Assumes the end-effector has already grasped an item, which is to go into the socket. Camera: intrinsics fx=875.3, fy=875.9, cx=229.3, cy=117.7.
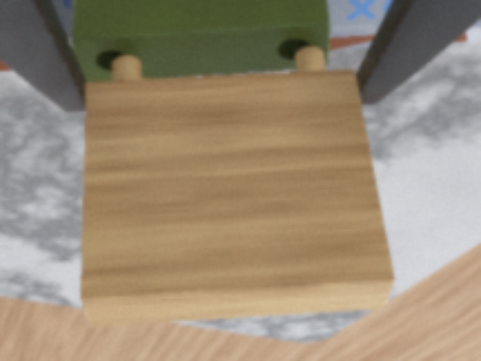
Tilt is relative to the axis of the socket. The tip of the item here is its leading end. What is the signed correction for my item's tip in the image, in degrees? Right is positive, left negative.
2°

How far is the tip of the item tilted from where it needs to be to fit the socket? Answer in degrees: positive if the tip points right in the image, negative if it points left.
-2°

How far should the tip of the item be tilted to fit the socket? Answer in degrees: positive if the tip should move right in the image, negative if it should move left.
+2°

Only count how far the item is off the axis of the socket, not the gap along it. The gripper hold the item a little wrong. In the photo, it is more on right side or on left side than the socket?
Right side

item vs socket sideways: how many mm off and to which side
2.9 mm, right

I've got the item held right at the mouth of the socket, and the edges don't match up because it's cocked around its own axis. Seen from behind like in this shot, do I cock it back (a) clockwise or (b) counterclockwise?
b

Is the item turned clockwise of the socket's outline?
Yes.

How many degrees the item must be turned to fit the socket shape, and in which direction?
4° counterclockwise
